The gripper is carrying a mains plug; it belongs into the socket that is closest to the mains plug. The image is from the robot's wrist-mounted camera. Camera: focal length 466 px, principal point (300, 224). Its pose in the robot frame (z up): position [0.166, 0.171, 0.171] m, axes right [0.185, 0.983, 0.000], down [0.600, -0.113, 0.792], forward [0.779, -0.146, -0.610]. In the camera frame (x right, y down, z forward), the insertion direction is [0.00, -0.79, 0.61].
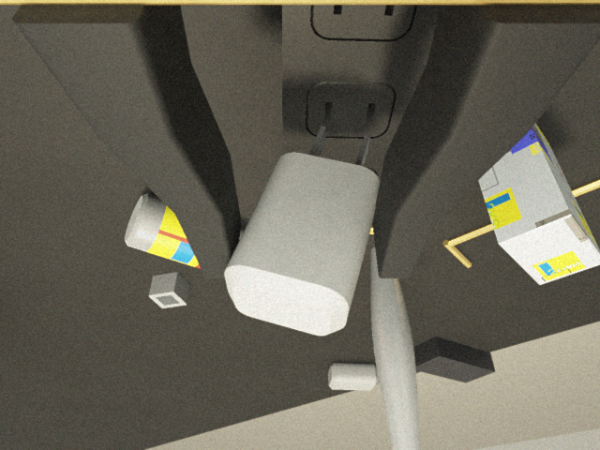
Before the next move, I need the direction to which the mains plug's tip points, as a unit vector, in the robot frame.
[0.07, 0.28, -0.96]

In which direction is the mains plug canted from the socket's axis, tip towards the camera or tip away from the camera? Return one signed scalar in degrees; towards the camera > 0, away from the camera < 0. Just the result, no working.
-4

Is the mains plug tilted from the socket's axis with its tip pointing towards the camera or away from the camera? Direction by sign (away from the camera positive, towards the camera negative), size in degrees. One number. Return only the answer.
4

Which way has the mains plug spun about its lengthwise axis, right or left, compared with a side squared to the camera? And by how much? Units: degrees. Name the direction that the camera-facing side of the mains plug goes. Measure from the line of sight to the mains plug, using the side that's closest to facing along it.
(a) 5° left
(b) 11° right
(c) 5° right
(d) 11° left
d

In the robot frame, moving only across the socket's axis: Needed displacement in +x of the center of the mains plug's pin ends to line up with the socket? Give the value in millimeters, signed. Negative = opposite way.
-0.4
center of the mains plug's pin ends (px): (344, 138)
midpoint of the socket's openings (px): (349, 111)
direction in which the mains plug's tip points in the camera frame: [0.29, -0.74, 0.60]
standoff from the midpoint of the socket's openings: 10.7 mm
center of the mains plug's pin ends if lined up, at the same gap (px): (351, 135)
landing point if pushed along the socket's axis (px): (342, 114)
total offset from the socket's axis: 2.1 mm
